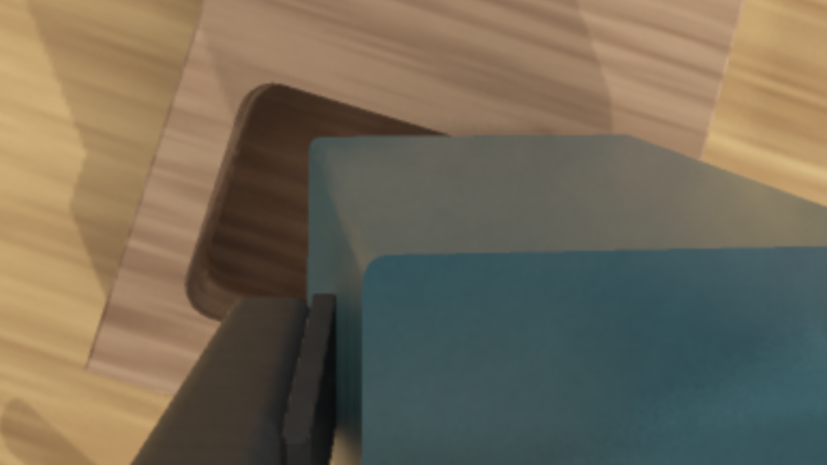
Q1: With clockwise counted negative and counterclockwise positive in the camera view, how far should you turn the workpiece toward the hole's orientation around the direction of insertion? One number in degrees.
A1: -17°

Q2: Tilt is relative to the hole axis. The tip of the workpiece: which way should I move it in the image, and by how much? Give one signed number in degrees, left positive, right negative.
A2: -4°

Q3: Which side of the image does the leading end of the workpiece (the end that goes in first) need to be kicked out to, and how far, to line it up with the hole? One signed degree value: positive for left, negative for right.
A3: -4°

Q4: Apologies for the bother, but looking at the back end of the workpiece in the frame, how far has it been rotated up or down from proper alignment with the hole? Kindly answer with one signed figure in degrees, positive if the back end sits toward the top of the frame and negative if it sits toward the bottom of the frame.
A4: -4°

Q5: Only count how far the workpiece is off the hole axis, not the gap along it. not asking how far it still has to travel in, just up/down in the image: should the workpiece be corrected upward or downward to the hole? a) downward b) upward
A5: a

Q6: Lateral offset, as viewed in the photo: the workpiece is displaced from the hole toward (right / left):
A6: Right

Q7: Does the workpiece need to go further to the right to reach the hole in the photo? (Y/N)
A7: N
